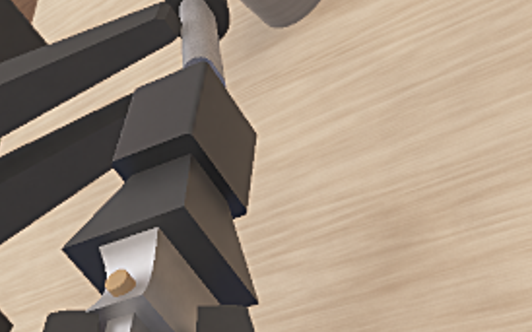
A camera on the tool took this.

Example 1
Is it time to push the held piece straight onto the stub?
No. Tilt the held piece's tail end 11 degrees right and 14 degrees towards the camera, pivoting on its leading end. Twist it 3 degrees counterclockwise, as seen from its tail end. Move the held piece 2.1 mm right and 3.1 mm away from the camera. Then push it straight on.
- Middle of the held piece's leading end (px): x=196, y=112
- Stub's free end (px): x=204, y=79
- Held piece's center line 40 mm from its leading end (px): x=160, y=280
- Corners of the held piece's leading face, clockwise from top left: x=132, y=88, x=206, y=58, x=259, y=136, x=187, y=162
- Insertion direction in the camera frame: [-0.08, -0.35, 0.93]
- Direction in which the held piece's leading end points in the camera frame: [0.10, -0.57, 0.82]
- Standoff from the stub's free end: 23.0 mm
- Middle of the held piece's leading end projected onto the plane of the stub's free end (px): x=192, y=66
